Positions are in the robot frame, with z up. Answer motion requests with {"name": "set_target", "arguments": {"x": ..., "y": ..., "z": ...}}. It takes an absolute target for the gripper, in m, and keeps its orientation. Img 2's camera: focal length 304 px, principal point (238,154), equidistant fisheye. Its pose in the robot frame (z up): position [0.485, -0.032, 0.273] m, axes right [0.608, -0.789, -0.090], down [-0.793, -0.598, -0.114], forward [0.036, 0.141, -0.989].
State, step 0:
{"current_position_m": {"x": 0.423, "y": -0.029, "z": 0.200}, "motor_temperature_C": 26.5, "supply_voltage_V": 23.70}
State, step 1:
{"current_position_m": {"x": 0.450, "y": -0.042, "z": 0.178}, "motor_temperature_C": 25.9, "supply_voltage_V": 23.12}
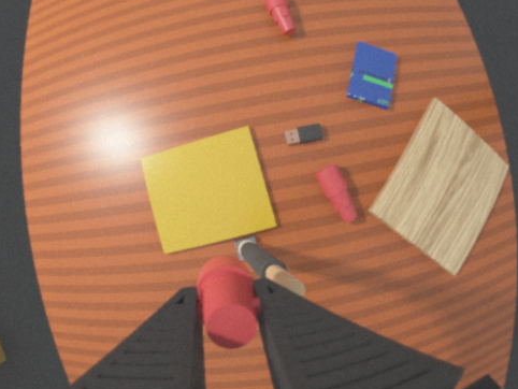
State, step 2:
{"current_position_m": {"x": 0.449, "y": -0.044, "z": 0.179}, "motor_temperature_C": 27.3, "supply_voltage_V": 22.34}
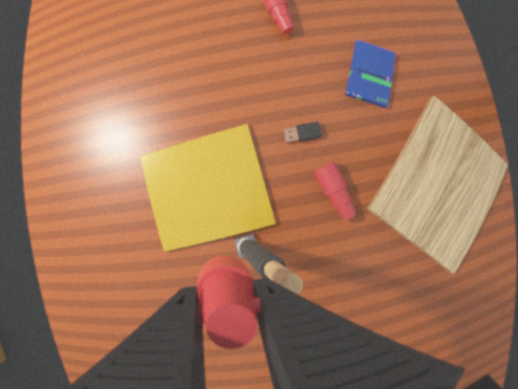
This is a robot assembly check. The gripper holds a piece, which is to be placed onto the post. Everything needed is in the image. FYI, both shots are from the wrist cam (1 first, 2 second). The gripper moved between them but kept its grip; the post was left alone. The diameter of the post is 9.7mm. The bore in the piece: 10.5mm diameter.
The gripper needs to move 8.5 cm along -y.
{"name": "set_target", "arguments": {"x": 0.449, "y": -0.129, "z": 0.179}}
